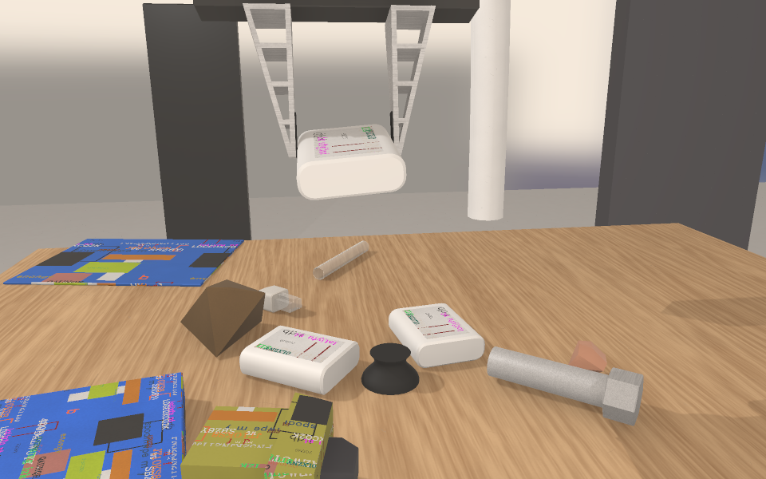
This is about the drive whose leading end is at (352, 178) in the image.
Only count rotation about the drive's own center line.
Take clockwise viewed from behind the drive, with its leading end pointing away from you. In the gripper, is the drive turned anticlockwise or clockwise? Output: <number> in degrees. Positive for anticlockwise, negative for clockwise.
-5
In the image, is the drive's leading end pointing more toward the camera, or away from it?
toward
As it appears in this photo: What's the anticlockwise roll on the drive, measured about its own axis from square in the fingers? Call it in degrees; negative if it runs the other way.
5
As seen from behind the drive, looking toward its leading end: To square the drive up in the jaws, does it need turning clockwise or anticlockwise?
anticlockwise
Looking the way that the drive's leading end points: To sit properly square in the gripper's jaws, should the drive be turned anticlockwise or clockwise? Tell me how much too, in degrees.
5° anticlockwise
